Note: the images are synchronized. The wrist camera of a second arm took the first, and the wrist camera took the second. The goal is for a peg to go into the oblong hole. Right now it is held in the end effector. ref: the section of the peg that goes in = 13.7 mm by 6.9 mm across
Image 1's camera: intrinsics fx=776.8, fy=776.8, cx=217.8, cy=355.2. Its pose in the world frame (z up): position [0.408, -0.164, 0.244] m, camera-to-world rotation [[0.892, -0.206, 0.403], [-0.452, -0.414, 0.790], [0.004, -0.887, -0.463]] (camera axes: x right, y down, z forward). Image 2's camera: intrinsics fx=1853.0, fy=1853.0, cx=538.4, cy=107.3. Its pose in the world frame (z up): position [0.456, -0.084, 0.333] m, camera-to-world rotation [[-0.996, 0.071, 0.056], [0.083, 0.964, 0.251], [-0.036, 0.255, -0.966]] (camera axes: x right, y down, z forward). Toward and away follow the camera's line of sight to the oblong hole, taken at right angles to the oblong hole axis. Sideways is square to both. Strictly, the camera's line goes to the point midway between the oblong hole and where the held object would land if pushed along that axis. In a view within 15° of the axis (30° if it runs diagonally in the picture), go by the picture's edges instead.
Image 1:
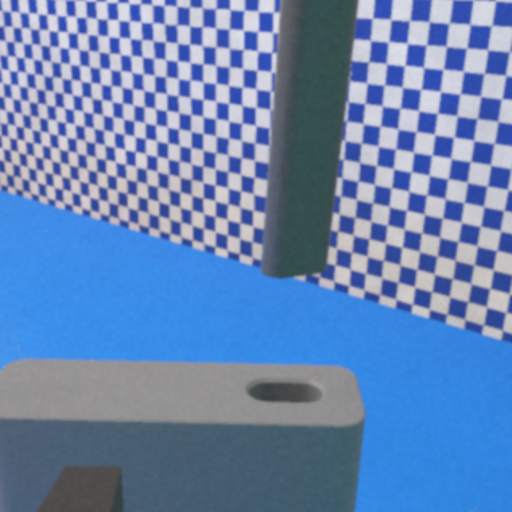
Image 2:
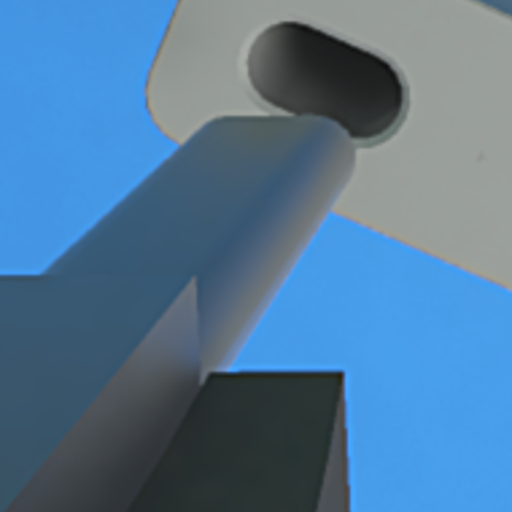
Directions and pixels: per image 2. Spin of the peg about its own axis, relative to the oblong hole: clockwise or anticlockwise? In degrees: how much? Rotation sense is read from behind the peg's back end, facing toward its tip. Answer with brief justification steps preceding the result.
Across its tip, its midline runs from [190, 156] to [355, 156]
Matched to the oblong hole, that would run from [196, 122] to [348, 191]
So it's rolled about 25° anticlockwise
Answer: 25° anticlockwise

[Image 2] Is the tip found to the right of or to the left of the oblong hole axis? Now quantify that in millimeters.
0.4 mm left

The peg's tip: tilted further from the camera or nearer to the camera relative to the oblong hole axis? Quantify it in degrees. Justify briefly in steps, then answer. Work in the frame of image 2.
Tip at [272, 156]
50 mm back along its center line: [97, 362]
If it were straight, that would be at [114, 410]
The difference has a component of 31.7 px nearer to the camera
At about 16.56 px/mm, that's 31.7 / 16.56 = 1.9 mm
Its back end leans asin(1.9 / 50) = 2° that way, so its tip points further from the camera
Answer: 2° further

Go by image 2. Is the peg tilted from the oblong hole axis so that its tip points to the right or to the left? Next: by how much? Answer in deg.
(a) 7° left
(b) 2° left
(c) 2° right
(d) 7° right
c
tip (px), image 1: [293, 269]
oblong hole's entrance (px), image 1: [285, 389]
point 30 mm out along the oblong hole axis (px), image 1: [292, 255]
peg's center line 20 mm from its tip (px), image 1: [303, 167]
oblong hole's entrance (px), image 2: [323, 82]
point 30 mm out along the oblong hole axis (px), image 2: [268, 173]
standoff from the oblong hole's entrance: 27.5 mm
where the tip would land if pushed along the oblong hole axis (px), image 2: [323, 76]
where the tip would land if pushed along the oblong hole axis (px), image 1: [287, 391]
